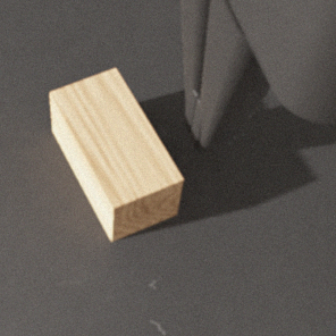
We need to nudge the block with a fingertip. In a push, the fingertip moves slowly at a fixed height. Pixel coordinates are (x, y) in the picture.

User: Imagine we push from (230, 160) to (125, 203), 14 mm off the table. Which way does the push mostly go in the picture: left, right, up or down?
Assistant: left

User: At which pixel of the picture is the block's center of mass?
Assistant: (113, 154)

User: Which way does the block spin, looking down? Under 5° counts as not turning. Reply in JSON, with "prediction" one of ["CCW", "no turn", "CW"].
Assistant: {"prediction": "CW"}
